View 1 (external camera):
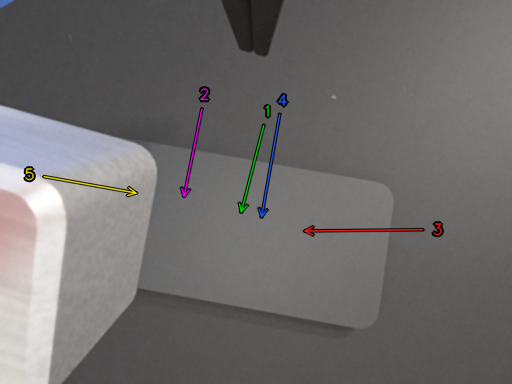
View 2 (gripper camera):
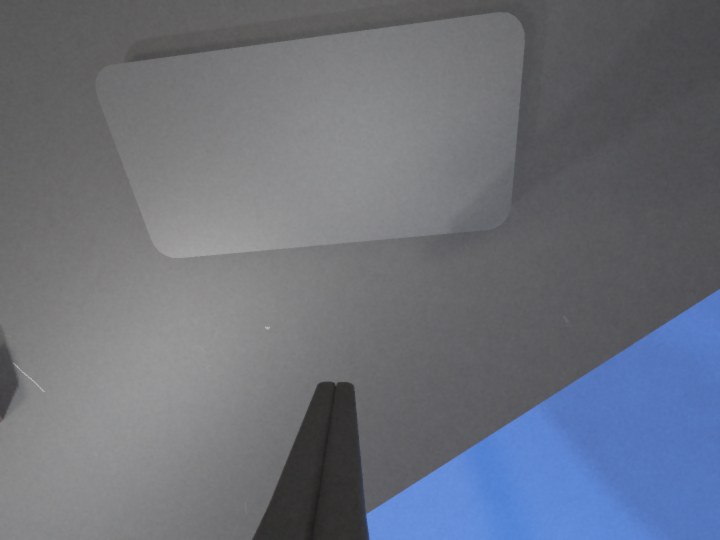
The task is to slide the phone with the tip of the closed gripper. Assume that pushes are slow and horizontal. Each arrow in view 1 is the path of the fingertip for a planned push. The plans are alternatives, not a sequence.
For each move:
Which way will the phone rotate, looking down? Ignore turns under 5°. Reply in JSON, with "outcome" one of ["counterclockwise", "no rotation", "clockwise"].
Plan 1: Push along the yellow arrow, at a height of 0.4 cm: {"outcome": "no rotation"}
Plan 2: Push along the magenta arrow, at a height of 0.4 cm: {"outcome": "counterclockwise"}
